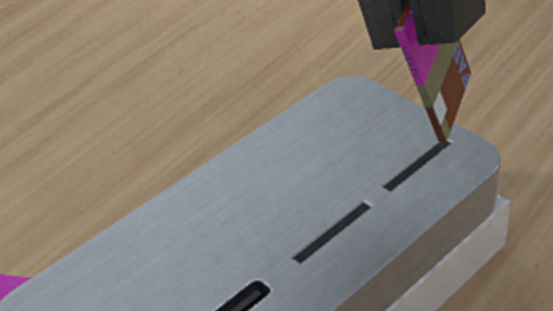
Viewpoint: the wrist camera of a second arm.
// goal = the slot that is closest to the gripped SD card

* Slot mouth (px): x=417, y=163
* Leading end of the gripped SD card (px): x=455, y=107
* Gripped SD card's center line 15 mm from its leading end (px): x=437, y=57
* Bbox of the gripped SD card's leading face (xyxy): [438, 73, 471, 142]
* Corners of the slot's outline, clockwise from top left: x=382, y=185, x=443, y=137, x=451, y=141, x=390, y=190
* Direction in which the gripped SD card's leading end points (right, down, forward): [0.32, 0.66, 0.68]
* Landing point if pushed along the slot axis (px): x=451, y=173
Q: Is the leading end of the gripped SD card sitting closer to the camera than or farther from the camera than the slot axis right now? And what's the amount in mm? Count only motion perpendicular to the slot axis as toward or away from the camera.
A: Closer, 3.2 mm
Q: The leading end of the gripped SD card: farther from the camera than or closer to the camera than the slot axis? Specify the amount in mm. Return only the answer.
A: Closer, 3.2 mm
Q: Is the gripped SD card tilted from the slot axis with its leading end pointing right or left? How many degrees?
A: Right, 19°
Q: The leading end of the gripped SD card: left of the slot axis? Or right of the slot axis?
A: Right
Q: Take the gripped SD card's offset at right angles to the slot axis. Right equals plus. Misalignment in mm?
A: 8.6 mm
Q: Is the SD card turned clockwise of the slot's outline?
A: No.
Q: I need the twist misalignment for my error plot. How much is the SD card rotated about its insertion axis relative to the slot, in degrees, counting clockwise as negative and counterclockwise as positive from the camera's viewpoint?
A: 23°
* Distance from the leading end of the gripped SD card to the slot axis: 9.1 mm
